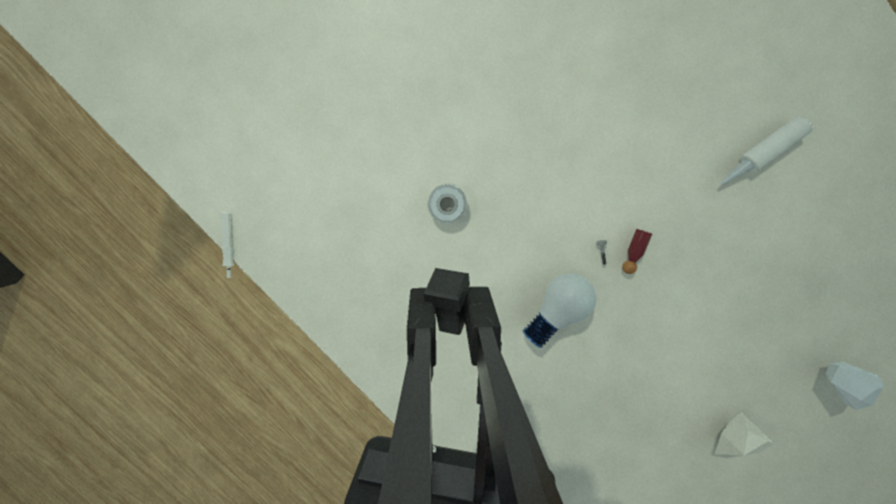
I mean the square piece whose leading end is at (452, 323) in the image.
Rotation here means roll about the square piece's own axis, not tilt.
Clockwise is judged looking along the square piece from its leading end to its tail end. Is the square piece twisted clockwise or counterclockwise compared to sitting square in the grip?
counterclockwise
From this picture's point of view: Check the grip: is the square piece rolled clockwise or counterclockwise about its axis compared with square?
clockwise
